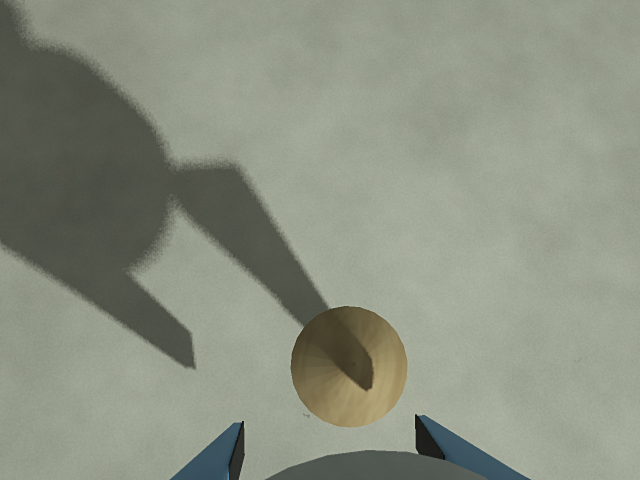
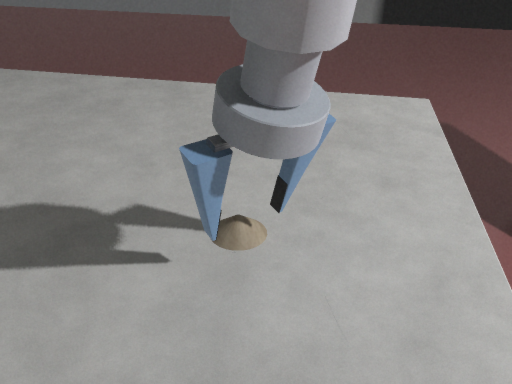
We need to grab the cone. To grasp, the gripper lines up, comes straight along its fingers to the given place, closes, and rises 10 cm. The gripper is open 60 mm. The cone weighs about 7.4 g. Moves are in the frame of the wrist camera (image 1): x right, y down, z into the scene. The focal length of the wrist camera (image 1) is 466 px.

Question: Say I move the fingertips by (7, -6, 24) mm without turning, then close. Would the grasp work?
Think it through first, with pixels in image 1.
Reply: Open fingertips: (270, 397) and (419, 392)
Their height above the table: 8 mm
Way in: clear.
The fingers overlap it by 4 mm from their tips.
They meet a corner or a slope.
That's too steep for friction to hold.
Answer: No

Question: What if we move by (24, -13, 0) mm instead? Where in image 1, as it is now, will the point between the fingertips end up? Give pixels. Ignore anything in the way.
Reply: (398, 398)

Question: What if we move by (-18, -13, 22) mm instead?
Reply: (284, 379)

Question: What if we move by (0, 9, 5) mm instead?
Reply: (330, 453)
